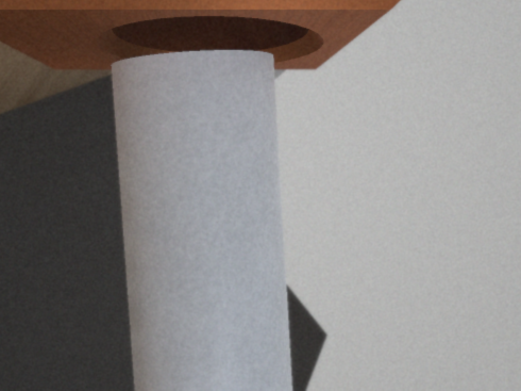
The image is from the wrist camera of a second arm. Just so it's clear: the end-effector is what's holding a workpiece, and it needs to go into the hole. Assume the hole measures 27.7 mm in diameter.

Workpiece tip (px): [192, 61]
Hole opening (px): [210, 47]
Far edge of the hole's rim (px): [208, 64]
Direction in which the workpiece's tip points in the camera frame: [-0.06, -1.00, -0.04]
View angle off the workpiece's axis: 84 degrees
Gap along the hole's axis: 1.4 mm
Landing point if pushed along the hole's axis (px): [192, 53]
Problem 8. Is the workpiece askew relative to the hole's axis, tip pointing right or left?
Left
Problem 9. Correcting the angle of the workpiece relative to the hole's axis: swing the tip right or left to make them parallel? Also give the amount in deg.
Right, 4 degrees
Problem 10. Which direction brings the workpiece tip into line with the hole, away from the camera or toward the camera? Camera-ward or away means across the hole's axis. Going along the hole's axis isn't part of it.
Toward
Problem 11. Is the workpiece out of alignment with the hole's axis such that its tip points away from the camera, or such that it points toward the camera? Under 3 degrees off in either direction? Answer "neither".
Toward
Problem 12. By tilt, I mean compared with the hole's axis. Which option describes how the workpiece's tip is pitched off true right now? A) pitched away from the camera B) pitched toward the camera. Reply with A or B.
B
